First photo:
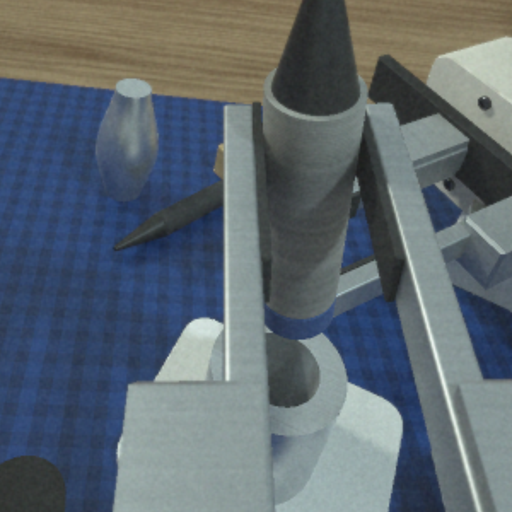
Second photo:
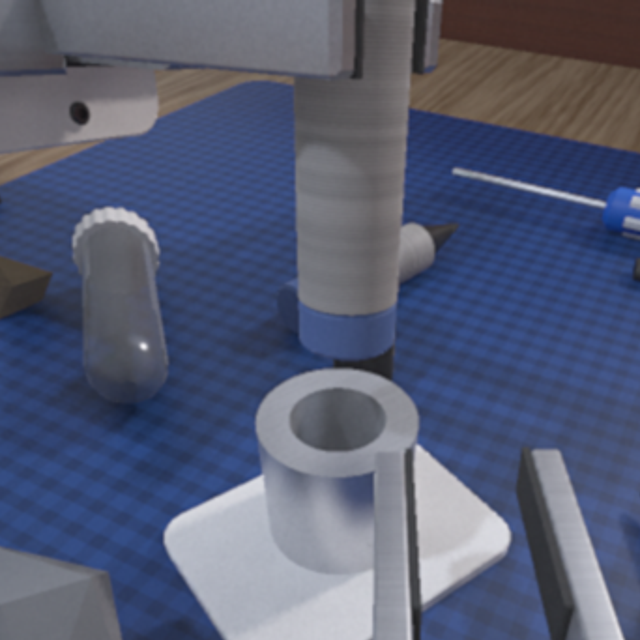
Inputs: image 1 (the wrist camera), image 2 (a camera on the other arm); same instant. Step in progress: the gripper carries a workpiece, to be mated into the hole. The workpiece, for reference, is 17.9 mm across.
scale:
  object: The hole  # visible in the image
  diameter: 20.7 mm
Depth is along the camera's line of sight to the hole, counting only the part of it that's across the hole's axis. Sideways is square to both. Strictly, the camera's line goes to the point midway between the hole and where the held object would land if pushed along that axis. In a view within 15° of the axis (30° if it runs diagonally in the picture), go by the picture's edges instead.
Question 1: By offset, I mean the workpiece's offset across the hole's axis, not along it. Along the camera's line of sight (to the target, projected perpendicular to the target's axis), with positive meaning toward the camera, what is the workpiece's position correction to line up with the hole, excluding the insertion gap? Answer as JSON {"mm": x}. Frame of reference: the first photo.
{"mm": 2}
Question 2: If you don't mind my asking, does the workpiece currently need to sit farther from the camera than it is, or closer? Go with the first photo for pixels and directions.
closer
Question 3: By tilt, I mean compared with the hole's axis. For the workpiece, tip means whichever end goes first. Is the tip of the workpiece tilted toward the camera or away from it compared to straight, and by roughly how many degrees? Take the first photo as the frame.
Away from the camera, 8°
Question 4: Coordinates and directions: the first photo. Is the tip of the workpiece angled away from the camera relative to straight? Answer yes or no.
yes
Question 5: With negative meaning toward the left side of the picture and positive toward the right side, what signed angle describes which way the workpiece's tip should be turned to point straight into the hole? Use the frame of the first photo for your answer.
-8°
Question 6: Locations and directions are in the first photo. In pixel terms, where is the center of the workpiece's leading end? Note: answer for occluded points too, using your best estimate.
[294, 307]
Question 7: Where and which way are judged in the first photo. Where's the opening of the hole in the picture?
[279, 368]
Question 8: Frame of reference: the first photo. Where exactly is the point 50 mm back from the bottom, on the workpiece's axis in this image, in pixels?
[309, 148]
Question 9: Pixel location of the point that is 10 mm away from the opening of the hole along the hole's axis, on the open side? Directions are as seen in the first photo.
[288, 342]
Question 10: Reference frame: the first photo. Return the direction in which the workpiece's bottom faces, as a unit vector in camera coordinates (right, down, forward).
[0.01, 0.79, 0.62]
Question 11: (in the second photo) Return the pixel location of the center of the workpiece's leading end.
[347, 342]
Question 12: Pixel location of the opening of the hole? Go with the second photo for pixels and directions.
[337, 418]
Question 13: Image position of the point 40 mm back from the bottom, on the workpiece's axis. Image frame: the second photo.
[351, 106]
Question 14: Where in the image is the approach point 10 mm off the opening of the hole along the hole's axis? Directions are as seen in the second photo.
[337, 381]
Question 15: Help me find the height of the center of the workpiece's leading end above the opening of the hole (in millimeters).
20 mm
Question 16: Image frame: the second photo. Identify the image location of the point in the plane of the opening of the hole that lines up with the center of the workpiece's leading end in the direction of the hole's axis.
[347, 420]
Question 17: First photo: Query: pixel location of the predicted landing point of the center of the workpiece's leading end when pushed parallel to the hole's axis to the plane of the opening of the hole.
[277, 360]
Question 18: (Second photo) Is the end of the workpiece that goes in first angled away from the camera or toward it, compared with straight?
toward
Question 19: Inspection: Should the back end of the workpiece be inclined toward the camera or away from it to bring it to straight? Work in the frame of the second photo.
The back end should be inclined 11° toward the camera.
